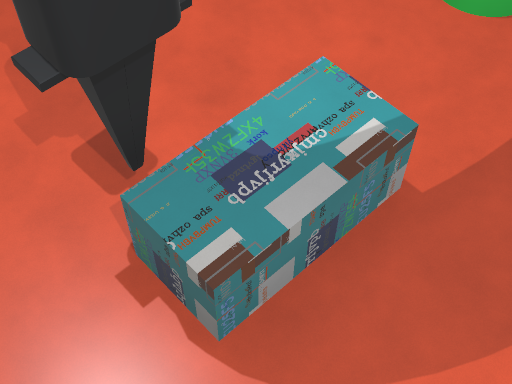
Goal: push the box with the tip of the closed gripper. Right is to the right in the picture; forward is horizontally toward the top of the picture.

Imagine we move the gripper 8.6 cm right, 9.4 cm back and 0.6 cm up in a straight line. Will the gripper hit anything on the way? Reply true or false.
true
